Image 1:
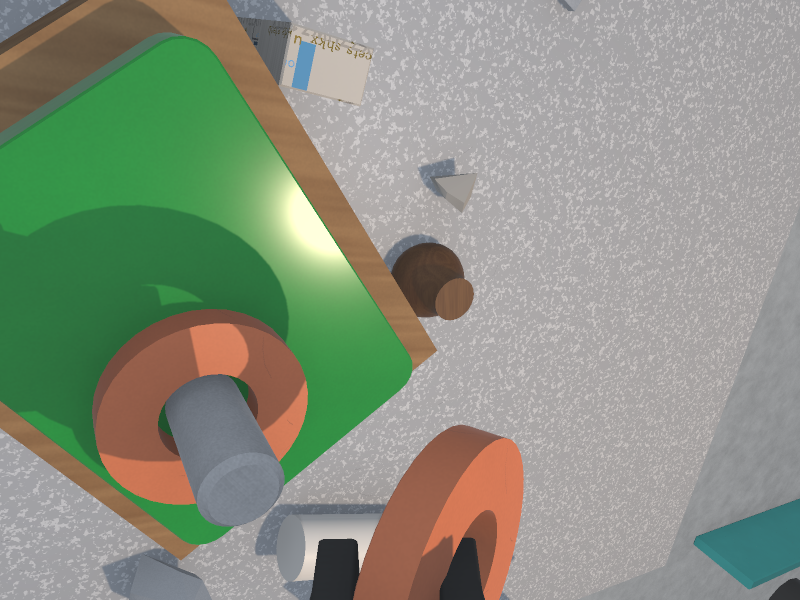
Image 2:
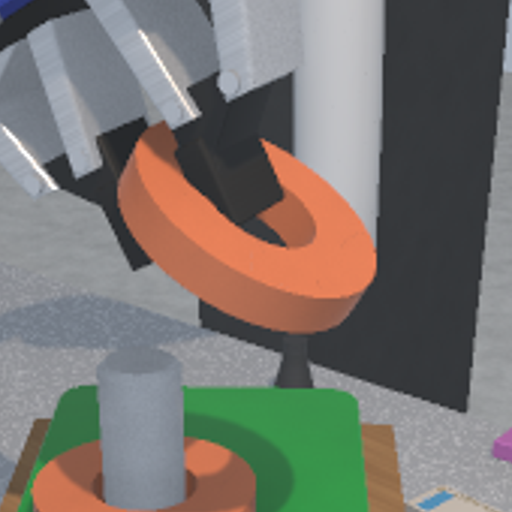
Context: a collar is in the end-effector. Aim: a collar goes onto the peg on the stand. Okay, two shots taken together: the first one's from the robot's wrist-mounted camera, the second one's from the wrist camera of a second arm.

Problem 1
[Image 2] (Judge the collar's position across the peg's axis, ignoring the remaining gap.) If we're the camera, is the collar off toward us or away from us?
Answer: toward us

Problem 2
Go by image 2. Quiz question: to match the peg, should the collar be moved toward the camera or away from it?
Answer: Away from it

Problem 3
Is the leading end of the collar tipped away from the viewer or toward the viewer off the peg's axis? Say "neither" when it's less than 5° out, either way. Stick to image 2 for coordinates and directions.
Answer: away

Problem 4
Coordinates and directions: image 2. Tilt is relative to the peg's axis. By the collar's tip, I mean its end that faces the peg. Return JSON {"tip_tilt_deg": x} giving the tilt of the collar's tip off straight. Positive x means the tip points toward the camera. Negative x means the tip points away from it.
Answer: {"tip_tilt_deg": -15.7}

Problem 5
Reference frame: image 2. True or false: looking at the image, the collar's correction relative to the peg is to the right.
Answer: False

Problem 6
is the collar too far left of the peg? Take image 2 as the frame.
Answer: no

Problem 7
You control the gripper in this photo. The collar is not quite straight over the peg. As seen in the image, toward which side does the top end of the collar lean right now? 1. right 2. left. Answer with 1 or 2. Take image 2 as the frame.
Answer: 1

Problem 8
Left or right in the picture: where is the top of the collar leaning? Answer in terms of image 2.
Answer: Right

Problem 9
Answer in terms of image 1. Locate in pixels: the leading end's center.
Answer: (426, 557)

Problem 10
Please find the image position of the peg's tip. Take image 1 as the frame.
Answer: (244, 495)

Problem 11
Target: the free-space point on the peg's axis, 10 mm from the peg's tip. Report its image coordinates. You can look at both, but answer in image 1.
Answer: (256, 522)

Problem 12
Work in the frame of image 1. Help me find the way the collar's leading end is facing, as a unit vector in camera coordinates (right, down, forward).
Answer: [-0.85, -0.19, 0.49]

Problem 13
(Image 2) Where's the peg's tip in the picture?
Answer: (139, 360)

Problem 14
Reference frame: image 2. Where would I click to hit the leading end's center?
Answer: (239, 240)

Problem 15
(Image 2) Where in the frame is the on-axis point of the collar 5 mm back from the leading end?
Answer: (249, 223)

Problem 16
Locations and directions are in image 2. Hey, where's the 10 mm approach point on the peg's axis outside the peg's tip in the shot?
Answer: (137, 321)

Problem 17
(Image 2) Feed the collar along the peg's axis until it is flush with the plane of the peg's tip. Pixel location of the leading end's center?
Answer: (239, 387)

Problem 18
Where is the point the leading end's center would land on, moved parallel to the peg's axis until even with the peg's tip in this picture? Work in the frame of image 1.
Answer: (357, 460)
